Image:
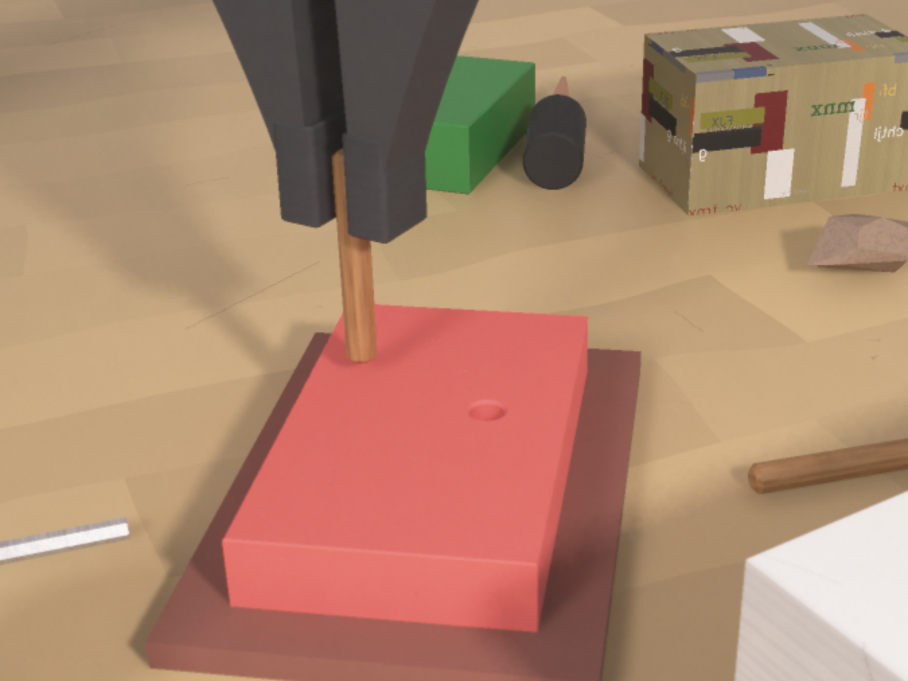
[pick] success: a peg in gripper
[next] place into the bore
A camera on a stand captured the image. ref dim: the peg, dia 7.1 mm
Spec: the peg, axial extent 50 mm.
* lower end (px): [362, 358]
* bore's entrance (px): [486, 410]
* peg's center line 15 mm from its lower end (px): [358, 299]
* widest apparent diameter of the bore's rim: 35 px
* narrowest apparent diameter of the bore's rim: 18 px
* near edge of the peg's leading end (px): [361, 363]
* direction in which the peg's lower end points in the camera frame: [0.01, 0.87, 0.50]
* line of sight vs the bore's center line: 59.4°
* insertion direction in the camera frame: [0.01, 0.87, 0.50]
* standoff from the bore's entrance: 4.1 mm
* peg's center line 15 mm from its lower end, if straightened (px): [358, 299]
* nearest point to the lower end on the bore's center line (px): [486, 394]
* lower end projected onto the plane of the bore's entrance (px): [363, 374]

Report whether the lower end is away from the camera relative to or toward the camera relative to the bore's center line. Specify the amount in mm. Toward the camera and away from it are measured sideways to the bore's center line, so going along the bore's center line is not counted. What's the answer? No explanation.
18.6 mm away

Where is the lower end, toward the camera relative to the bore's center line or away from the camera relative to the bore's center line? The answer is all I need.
away
